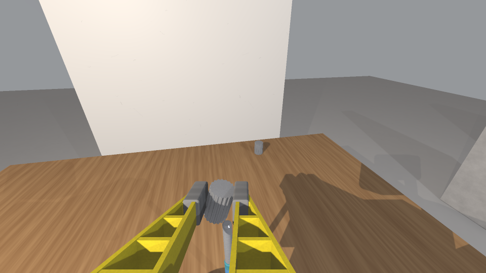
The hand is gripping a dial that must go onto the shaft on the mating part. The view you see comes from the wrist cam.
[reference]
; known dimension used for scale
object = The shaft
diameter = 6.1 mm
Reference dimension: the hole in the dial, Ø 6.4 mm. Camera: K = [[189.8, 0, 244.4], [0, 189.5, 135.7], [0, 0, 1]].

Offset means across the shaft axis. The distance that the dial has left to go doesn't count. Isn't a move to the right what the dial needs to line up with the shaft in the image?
Yes
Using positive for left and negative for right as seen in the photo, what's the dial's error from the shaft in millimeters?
+6.6 mm
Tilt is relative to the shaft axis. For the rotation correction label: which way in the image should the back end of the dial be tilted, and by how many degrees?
Left, 15°
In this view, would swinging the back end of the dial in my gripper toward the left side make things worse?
No
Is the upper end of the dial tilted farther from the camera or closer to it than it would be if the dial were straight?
closer
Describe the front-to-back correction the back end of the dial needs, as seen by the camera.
Leaning away from the camera
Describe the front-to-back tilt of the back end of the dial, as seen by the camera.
Leaning toward the camera
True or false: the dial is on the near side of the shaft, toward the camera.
False
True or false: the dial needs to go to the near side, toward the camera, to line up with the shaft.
True
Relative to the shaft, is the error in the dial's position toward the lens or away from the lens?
Away from the lens
